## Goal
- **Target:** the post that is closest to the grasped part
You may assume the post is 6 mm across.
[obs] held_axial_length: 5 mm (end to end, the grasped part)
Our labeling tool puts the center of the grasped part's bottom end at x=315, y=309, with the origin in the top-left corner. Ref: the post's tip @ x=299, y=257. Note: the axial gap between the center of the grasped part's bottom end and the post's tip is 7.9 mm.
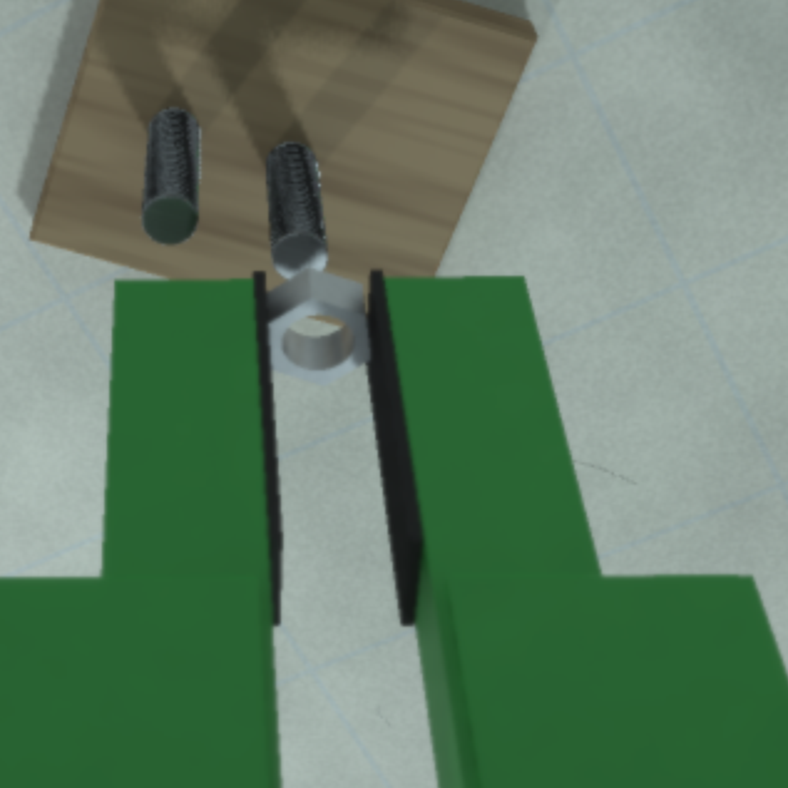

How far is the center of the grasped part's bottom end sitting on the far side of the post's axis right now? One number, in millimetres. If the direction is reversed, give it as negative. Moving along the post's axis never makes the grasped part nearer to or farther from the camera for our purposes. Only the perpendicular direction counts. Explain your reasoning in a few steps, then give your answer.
Leading end at x=315, y=309, post at x=299, y=257
Gap along the axis ≈ 7.9 mm
Pushed straight on, it lands at x=311, y=270
Its miss has a component of 13.7 px away from the camera
Scale that way ≈ 8.6 px/mm
Offset = 13.7 / 8.6 = 1.6 mm
=> 1.6

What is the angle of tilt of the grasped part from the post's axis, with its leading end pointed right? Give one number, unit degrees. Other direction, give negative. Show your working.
Leading end at x=315, y=309
10 mm back along its center line: x=320, y=377
If it were straight, that would be at x=321, y=363
The difference has a component of 2.2 px left
At about 10.8 px/mm, that's 2.2 / 10.8 = 0.2 mm
Its tail end leans asin(0.2 / 10) = 1° that way, so its leading end points right
=> 1

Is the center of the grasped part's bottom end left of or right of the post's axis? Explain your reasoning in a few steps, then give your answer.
Leading end at x=315, y=309, post at x=299, y=257
Gap along the axis ≈ 7.9 mm
Pushed straight on, it lands at x=311, y=270
Its miss has a component of 10.5 px right
Scale that way ≈ 9.85 px/mm
Offset = 10.5 / 9.85 = 1.1 mm
=> Right

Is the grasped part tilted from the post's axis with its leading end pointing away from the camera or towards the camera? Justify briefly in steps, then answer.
If it were straight, the grasped part would be seen about 30° from end-on
It's seen about 39° from end-on
Its tail end leans 39 - 30 = 9° away from the camera, so its leading end points towards the camera
=> Towards

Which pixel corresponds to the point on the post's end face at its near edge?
x=297, y=232

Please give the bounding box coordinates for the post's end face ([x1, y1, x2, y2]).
[271, 232, 328, 282]

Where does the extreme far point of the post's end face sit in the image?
x=302, y=282

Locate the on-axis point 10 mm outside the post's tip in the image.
x=304, y=306

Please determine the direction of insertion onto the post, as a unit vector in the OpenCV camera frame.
[0.05, -0.45, 0.89]

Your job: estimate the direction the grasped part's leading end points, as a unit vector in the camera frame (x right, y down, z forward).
[0.05, -0.59, 0.81]
